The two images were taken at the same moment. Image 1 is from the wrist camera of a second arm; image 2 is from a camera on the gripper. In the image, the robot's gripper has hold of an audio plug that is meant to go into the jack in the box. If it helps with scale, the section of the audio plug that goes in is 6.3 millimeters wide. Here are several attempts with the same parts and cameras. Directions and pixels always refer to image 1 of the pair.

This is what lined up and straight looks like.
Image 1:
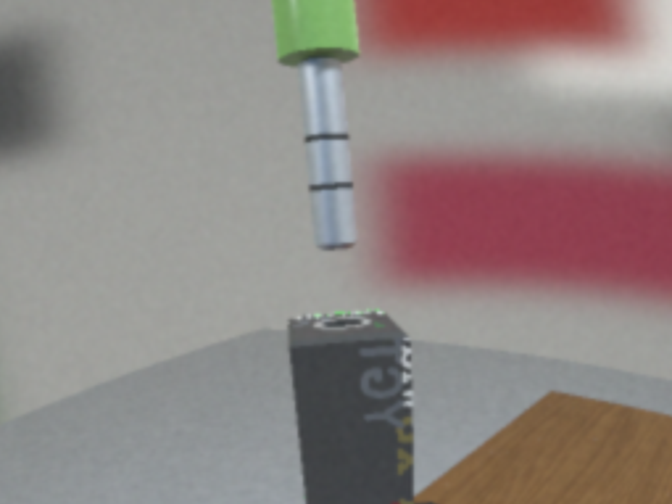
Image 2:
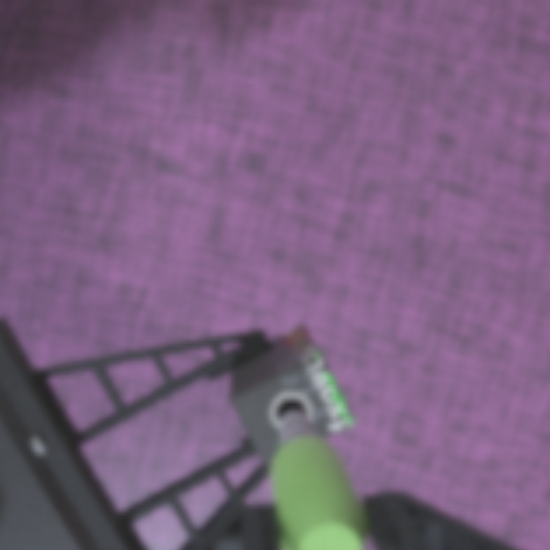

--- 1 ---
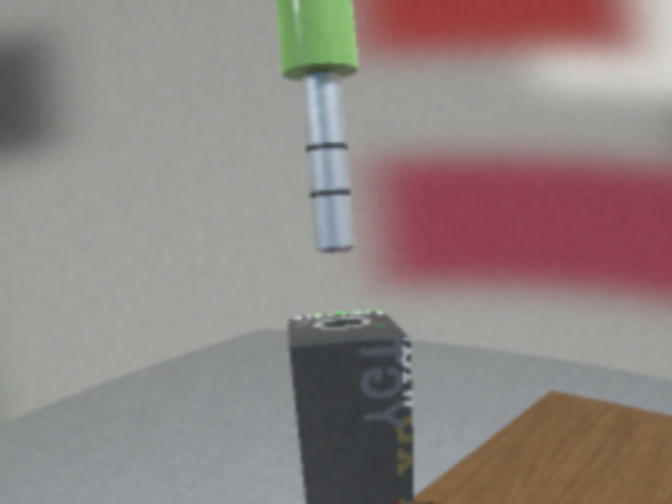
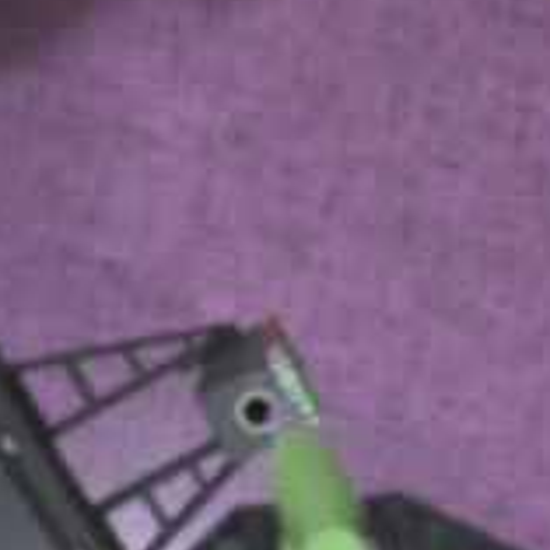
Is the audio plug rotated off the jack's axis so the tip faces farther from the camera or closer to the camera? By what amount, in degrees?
Closer, 2 degrees
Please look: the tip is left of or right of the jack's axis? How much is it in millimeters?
Left, 0.3 mm
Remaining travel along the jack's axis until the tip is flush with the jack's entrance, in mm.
10.8 mm

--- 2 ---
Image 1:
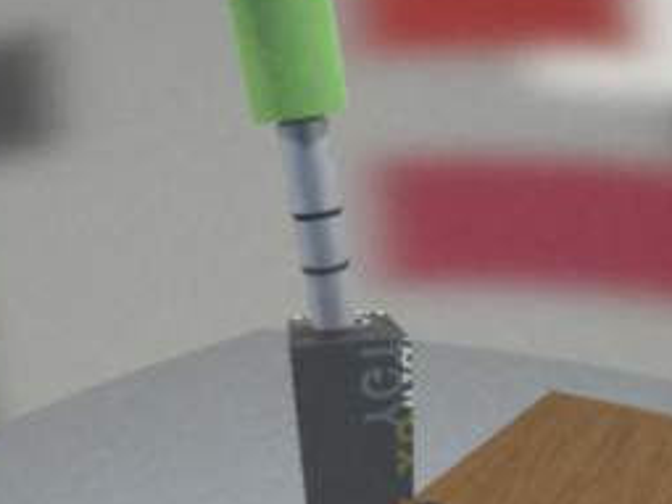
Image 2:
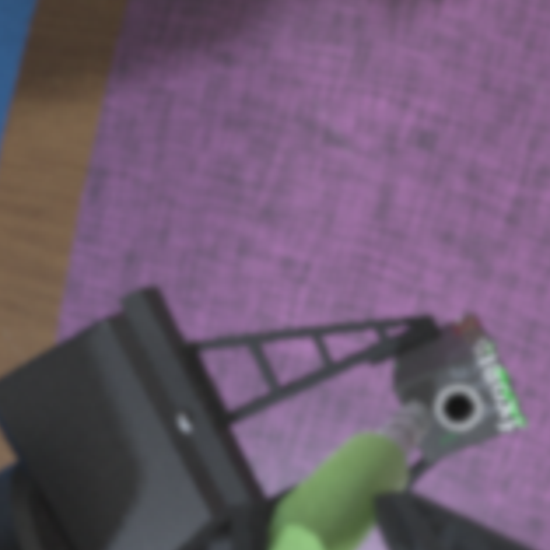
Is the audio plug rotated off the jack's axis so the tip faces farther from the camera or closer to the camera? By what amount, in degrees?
Farther, 14 degrees
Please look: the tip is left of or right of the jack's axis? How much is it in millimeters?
Left, 1.1 mm
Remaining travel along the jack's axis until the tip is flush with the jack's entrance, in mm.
1.0 mm

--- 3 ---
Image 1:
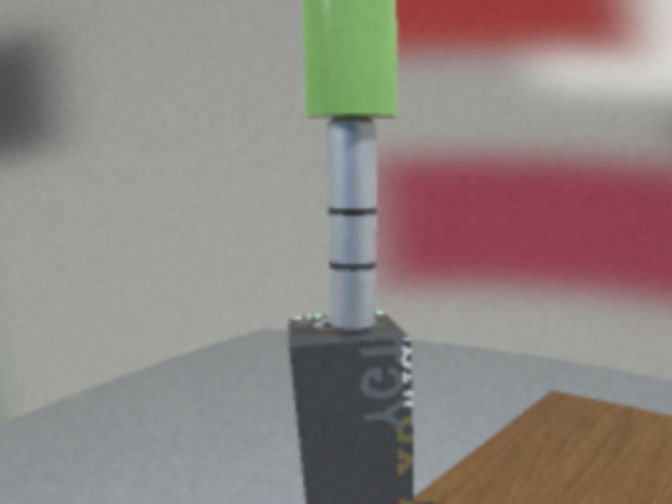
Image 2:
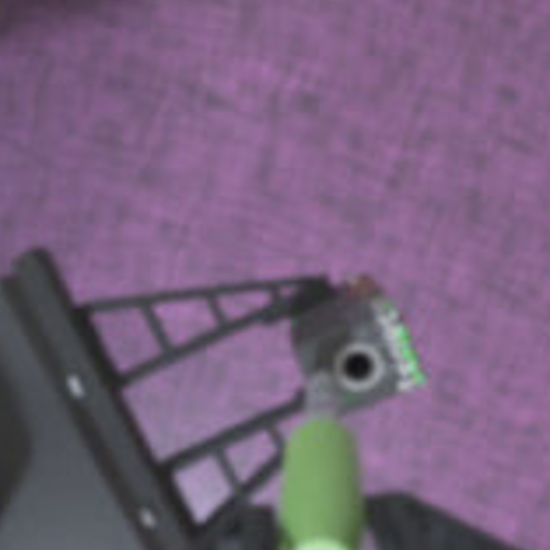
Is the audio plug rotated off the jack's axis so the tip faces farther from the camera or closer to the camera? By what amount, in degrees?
Farther, 5 degrees
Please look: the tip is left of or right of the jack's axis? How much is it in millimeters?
Right, 1.4 mm
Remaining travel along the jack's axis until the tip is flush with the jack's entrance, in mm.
0.4 mm

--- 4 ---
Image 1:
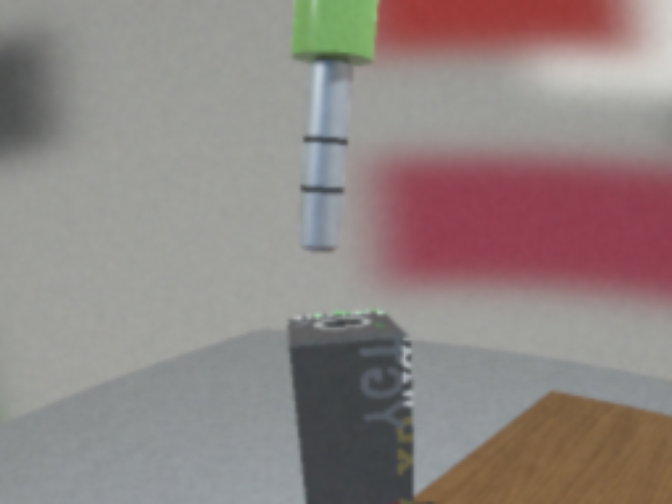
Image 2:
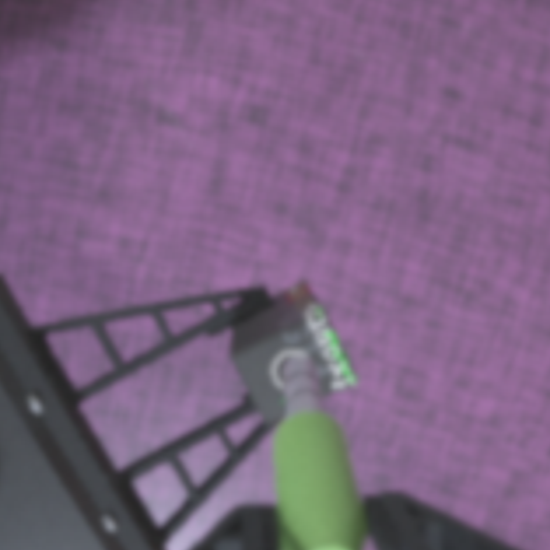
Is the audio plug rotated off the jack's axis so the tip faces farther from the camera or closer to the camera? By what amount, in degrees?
Farther, 4 degrees
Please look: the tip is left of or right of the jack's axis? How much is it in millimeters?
Left, 2.7 mm
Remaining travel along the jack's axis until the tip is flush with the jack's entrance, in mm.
11.5 mm
